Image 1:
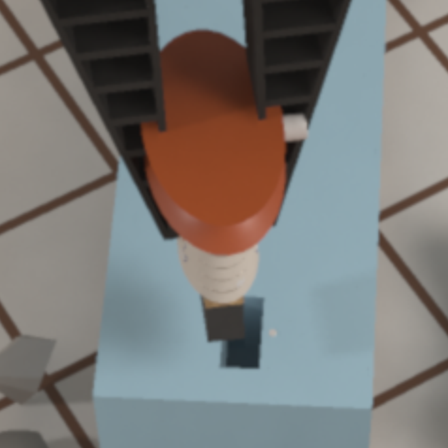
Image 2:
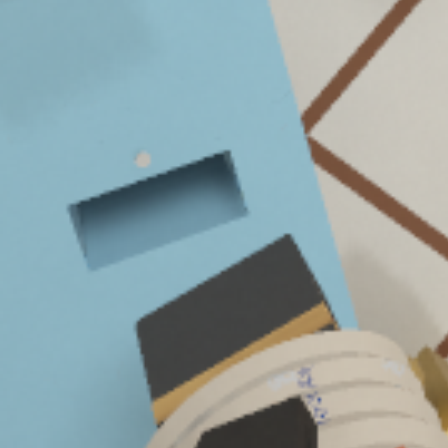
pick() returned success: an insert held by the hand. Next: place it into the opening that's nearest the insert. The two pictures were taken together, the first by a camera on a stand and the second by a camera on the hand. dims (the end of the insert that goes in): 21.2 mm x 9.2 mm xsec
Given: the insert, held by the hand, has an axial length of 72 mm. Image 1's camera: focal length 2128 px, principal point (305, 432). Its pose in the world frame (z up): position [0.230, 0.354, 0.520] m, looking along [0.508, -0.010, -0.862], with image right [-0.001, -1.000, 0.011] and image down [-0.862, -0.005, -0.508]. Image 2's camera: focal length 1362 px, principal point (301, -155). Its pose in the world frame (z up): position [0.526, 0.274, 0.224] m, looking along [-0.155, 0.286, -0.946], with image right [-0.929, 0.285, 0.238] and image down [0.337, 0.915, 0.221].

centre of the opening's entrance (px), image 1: (242, 332)
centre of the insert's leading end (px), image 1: (220, 306)
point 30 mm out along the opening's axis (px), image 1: (240, 265)
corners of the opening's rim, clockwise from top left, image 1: (225, 295), (264, 297), (259, 369), (219, 367)
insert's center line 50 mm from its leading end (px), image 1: (215, 185)
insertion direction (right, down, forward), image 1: [-0.01, 0.51, 0.86]
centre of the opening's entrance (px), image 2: (159, 210)
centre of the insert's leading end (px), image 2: (228, 303)
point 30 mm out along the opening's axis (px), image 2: (197, 338)
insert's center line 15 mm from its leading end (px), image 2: (254, 376)
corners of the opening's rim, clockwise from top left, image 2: (66, 206), (229, 149), (248, 215), (89, 272)
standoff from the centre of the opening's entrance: 18.3 mm
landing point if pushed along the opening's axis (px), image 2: (203, 229)
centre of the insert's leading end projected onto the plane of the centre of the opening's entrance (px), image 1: (222, 346)
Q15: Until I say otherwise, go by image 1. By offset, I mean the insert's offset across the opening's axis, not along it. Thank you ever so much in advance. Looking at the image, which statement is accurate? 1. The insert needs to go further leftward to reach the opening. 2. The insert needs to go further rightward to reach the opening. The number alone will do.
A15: 2
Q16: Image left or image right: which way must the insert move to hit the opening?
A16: Image right
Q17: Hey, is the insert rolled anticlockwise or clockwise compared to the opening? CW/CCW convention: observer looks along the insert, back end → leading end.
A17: anticlockwise
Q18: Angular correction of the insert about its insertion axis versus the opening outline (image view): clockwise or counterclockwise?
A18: clockwise
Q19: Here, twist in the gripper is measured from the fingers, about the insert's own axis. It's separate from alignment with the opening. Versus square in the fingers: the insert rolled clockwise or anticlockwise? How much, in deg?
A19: clockwise, 0.5 degrees
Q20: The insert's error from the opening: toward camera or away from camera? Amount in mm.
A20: Toward camera, 4.3 mm.
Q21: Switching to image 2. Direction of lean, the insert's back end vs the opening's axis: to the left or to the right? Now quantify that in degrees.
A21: 0.0 degrees
